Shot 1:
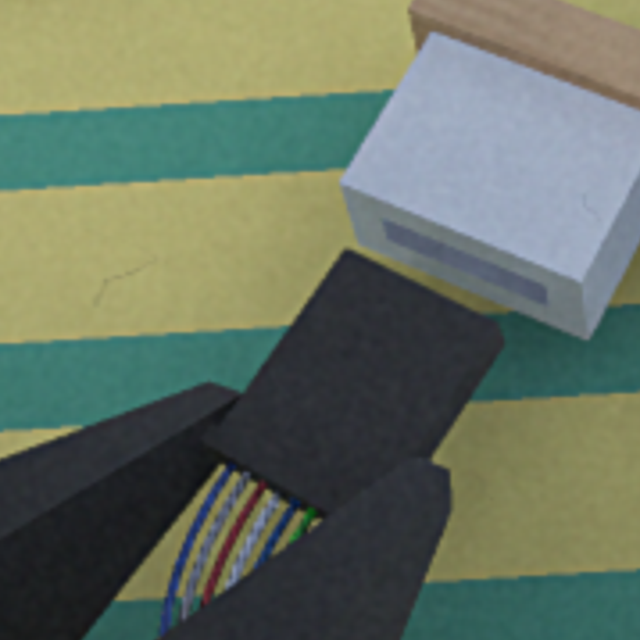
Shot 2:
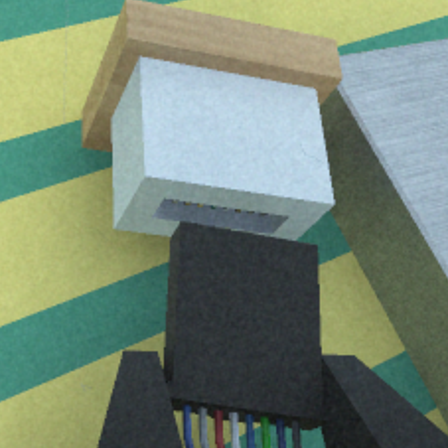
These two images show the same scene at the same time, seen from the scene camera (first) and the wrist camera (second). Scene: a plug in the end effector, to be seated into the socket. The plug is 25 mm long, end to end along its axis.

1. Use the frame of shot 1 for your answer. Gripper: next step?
Tilt the plug's back end 4.1 deg to the right and 3.7 deg toward the viewer, pivoting on its leading end. Turn it 4.2 deg clockwise, as seen from its back end. Shift the plug 2 mm to the right and 6 mm away from the viewer. Then guide it straight in.
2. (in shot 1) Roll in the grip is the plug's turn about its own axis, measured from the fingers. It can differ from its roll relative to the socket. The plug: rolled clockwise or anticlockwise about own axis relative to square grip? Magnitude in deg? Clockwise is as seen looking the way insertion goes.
7.3 deg clockwise
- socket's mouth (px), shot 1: (464, 262)
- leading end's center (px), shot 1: (426, 293)
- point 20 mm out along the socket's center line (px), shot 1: (373, 423)
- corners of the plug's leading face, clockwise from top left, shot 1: (346, 245), (499, 322), (507, 341), (356, 265)
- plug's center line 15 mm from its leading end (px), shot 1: (344, 414)
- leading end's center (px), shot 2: (243, 239)
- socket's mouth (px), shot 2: (220, 217)
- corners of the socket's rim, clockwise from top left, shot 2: (164, 198), (290, 216), (272, 234), (151, 217)
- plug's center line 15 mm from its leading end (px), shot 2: (242, 342)
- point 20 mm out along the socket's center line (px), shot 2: (231, 343)
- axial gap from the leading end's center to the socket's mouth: 7 mm
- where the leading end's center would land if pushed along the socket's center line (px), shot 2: (238, 195)
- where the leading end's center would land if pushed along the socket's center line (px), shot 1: (458, 236)
